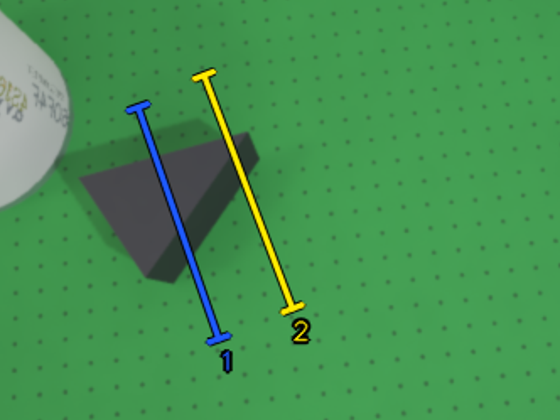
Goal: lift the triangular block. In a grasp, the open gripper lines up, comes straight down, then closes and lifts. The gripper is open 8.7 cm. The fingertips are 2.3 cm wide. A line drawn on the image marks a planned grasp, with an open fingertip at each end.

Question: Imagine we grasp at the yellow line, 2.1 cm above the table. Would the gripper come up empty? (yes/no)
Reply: no
